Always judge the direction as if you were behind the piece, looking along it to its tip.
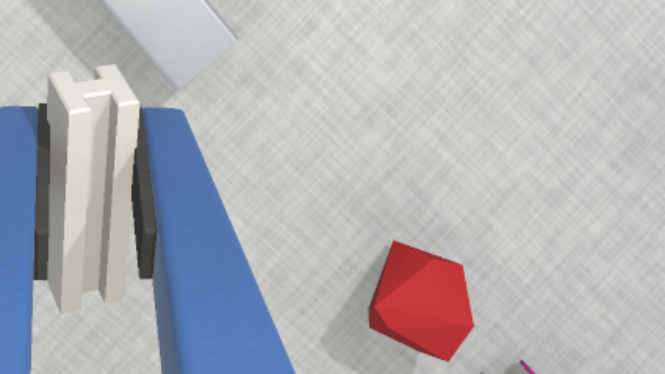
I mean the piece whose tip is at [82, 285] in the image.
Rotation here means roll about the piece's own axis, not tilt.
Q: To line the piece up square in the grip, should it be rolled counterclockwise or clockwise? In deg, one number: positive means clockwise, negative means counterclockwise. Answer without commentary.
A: 16
